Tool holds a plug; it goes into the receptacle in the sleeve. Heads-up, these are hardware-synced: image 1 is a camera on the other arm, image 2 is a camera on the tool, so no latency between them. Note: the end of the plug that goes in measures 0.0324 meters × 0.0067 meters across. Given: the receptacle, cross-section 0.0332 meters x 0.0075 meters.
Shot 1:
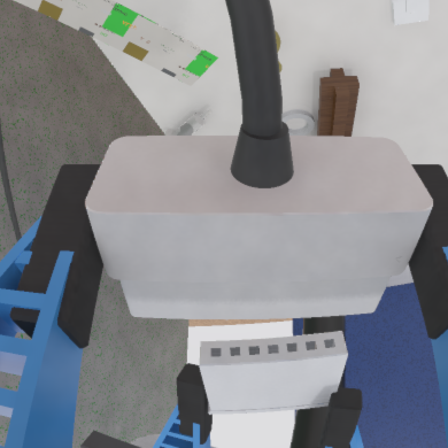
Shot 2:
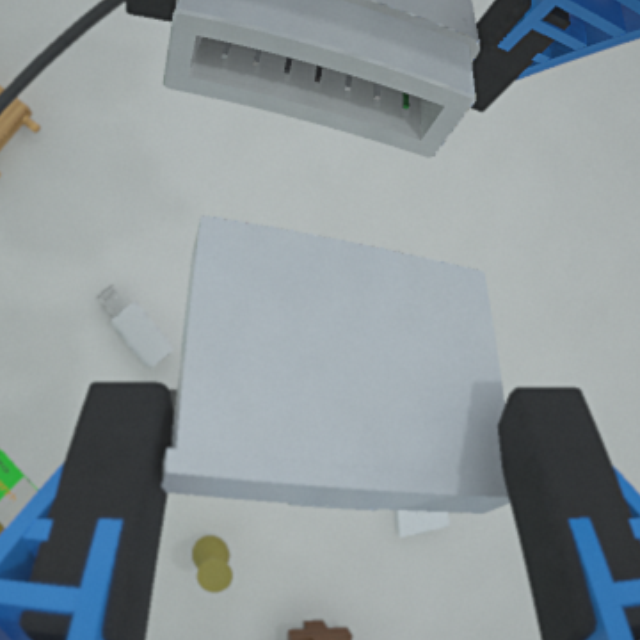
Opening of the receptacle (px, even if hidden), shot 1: x=253, y=285
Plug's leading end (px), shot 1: x=273, y=349
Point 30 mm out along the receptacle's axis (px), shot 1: x=246, y=363
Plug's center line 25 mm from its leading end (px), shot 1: x=272, y=397
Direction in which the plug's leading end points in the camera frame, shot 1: [-0.08, -0.86, -0.50]
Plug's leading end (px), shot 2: x=342, y=258
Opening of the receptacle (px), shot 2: x=316, y=87
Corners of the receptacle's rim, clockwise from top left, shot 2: x=196, y=35, x=444, y=106, x=421, y=140, x=188, y=77
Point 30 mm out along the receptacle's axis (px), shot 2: x=290, y=281
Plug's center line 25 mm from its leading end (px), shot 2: x=349, y=480
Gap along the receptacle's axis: 25.0 mm
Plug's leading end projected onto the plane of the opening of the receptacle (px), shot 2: x=355, y=104
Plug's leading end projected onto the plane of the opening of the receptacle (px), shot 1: x=286, y=280
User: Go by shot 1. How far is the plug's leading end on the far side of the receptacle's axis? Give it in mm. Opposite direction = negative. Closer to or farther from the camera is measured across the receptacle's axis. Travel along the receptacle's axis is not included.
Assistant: +2.0
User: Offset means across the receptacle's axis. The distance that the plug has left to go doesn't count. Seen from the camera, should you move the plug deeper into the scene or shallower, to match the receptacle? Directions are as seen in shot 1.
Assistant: Shallower
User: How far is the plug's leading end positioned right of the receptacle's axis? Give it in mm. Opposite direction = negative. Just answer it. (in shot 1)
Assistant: +5.4
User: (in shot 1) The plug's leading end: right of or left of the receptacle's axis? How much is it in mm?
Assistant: Right, 5.4 mm
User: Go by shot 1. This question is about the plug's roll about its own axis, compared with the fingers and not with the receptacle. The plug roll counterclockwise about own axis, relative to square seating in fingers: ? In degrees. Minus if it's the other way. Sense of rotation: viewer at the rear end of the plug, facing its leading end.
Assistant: -16
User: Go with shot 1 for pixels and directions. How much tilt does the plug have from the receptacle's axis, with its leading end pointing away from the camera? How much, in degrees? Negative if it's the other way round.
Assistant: +4
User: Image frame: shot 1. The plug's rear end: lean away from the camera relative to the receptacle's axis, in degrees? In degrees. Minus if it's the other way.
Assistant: -4
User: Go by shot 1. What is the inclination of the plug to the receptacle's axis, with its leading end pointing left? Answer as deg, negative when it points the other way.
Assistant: +5
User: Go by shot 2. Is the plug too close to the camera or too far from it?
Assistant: Too far
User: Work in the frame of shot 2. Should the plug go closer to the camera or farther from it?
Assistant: Closer
